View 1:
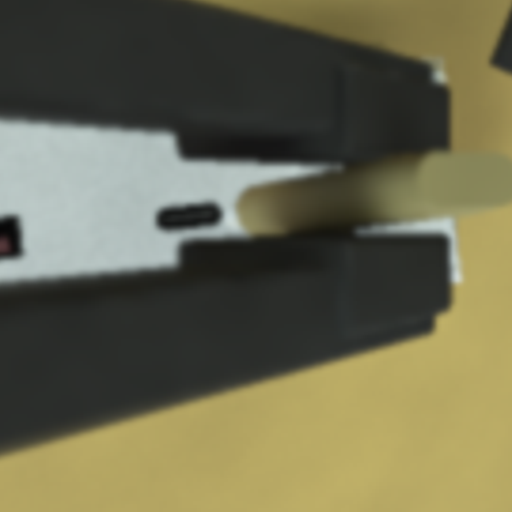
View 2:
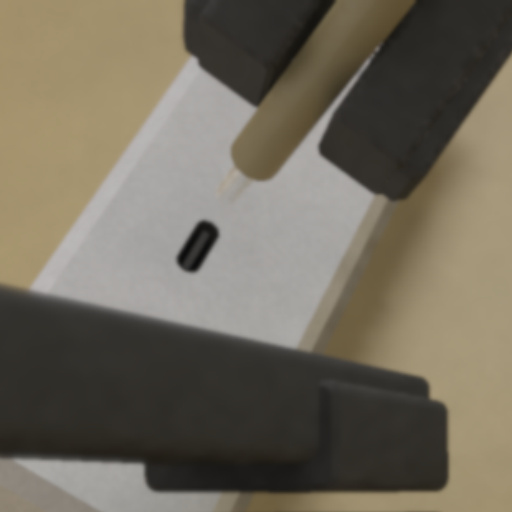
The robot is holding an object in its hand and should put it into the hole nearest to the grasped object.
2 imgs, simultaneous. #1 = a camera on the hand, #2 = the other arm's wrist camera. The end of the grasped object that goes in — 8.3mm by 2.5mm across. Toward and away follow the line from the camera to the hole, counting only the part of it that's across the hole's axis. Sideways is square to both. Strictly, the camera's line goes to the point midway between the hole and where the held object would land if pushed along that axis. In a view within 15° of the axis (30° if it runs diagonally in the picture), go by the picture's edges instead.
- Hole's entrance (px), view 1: (189, 216)
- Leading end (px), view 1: (256, 215)
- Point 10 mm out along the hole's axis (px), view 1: (228, 217)
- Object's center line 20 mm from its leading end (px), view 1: (352, 199)
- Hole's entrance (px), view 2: (198, 246)
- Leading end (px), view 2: (237, 181)
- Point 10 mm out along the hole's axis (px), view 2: (230, 191)
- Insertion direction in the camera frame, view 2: [-0.42, 0.47, 0.78]
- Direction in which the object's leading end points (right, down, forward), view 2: [-0.49, 0.42, 0.77]
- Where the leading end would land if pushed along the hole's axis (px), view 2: (193, 255)
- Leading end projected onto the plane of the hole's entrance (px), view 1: (202, 214)

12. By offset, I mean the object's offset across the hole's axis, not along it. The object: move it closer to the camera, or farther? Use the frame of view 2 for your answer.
Farther

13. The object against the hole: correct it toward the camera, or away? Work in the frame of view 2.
away

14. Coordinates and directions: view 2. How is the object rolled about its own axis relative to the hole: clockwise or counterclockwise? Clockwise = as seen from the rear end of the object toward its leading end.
Clockwise

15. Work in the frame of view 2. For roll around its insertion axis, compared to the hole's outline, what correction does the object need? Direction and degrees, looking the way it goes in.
Counterclockwise 5°

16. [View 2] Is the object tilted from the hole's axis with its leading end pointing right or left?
Left

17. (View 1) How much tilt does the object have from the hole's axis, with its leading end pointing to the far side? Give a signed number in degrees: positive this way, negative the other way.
0

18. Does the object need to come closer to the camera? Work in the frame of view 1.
Yes.

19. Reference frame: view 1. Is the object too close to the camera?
No.
